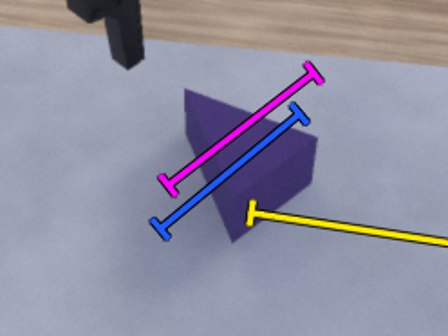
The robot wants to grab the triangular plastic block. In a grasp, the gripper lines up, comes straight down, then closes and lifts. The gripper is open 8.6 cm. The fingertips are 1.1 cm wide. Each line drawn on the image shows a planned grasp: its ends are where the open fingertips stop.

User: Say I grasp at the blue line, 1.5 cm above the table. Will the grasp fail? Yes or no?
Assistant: No
